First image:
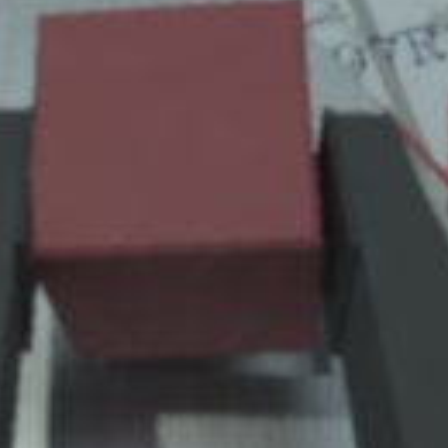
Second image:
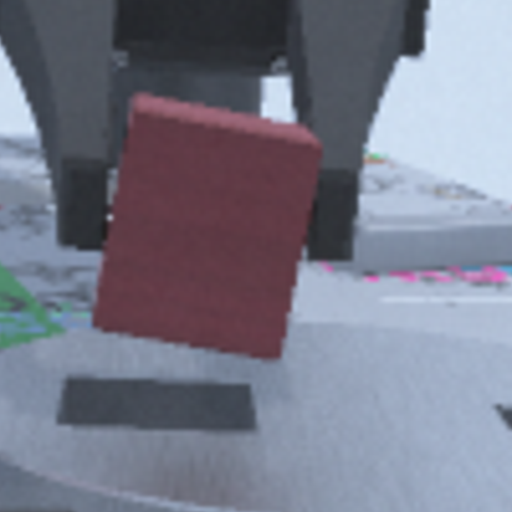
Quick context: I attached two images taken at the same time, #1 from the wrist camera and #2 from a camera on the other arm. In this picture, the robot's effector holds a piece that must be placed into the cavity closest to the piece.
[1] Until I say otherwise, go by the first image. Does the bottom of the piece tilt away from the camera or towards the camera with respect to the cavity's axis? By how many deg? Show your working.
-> If it were straight, the piece would be seen about 25° from end-on
It's seen about 23° from end-on
Its tail end leans 25 - 23 = 2° towards the camera, so its bottom points away from the camera
Answer: Away, 2°
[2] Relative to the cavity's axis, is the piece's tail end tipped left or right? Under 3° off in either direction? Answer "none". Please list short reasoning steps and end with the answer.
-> Bottom at (195, 247)
30 mm back along its center line: (173, 140)
If it were straight, that would be at (211, 132)
The difference has a component of 35.8 px left
At about 9.23 px/mm, that's 35.8 / 9.23 = 3.9 mm
Its tail end leans asin(3.9 / 30) = 7° that way, so its bottom points right
Answer: Left
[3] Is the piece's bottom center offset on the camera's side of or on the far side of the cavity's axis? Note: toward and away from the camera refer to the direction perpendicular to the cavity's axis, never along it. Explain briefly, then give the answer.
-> The first image: bottom at (195, 247), cavity at (214, 265)
The second image: bottom at (183, 329), cavity at (158, 403)
Let g be the gap along the axis, d the offset away from the first image's camera, and s the offset to the right in the first image
s ≈ -3.0 mm
In the first image it looks 1.8 mm out along the axis: 0.41 g + 0.91 d + 0.02 s = 1.8
In the second image it looks 12.0 mm out along the axis: 0.97 g - 0.25 d + 0.04 s = 12.0
Solving: g = 11.7 mm, d = -3.2 mm
Answer: Camera's side
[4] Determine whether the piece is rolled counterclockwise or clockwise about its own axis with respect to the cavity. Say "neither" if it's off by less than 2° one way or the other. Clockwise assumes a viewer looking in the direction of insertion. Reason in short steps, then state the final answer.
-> Across its bottom, its midline runs from (88, 251) to (304, 242)
Matched to the cavity, that would run from (88, 250) to (304, 243)
So it's rolled about 1° counterclockwise
Answer: neither
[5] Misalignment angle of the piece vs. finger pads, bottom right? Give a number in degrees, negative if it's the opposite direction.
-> 8
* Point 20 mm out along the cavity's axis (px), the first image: (226, 200)
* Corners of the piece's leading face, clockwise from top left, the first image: (90, 156), (297, 145), (311, 348), (86, 355)
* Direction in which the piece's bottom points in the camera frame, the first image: [0.14, 0.48, 0.87]
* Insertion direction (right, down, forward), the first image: [0.00, 0.51, 0.86]
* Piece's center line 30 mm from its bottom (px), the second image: (218, 146)
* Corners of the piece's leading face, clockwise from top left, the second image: (98, 299), (262, 328), (275, 361), (95, 330)
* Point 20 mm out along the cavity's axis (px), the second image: (164, 281)
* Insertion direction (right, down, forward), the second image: [-0.06, 0.99, 0.12]
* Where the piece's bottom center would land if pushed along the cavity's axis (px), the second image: (179, 400)
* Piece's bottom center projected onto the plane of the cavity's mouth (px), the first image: (190, 282)
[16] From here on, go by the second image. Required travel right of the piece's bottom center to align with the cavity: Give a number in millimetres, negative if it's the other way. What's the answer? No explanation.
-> -3.4
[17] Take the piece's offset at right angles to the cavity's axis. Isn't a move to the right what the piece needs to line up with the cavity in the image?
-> No
